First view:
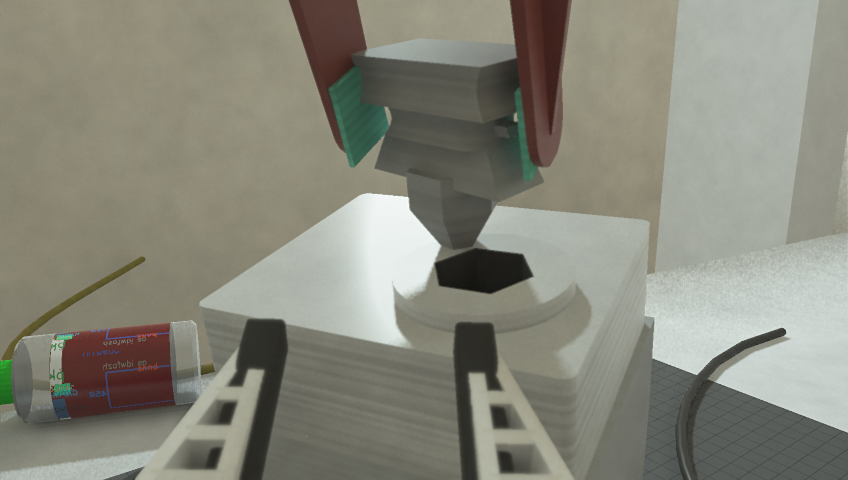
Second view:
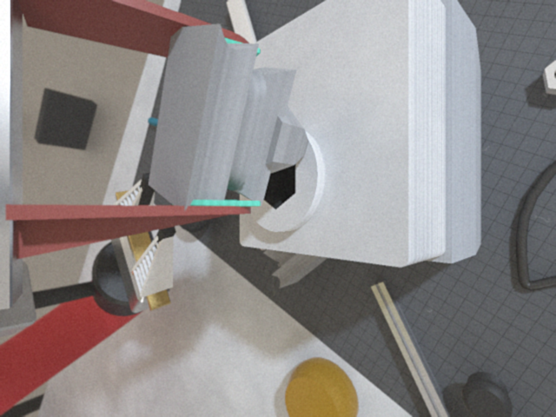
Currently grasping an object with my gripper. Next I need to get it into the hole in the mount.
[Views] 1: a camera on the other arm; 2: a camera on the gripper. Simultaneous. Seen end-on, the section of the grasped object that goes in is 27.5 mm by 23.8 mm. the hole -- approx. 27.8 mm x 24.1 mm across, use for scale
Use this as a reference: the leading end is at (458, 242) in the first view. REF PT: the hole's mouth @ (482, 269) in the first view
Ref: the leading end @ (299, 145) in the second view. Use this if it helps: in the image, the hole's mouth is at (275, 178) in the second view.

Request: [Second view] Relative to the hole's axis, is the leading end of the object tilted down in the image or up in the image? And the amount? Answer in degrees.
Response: 0 degrees
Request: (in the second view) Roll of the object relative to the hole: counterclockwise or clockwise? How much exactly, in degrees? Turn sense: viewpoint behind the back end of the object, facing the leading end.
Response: 21 degrees clockwise
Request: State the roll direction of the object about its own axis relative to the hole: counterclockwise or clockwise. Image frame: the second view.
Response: Clockwise
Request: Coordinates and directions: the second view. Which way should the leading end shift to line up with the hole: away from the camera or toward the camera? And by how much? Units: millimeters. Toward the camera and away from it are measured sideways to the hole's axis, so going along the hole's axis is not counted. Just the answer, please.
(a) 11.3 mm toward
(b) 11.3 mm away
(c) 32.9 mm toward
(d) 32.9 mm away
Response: b
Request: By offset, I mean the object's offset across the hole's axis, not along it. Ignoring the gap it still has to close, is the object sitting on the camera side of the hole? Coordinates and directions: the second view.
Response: Yes
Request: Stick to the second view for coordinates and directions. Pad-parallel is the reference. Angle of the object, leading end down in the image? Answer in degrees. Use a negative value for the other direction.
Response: 0
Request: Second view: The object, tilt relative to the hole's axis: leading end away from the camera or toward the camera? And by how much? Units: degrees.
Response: 0 degrees
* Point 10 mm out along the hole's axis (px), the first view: (480, 235)
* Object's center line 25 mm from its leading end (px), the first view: (453, 160)
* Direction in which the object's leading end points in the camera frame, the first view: [0.08, 0.91, 0.40]
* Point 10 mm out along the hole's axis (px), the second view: (259, 177)
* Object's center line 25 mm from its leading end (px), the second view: (254, 135)
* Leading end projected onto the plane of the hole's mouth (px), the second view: (299, 145)
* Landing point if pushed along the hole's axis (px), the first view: (458, 242)
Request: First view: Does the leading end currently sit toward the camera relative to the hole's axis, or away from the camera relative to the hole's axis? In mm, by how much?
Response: 18.6 mm away
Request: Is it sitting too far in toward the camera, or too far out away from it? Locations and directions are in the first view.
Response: Too far out away from it
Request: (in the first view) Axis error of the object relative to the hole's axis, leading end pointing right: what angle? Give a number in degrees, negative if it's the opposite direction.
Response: 0
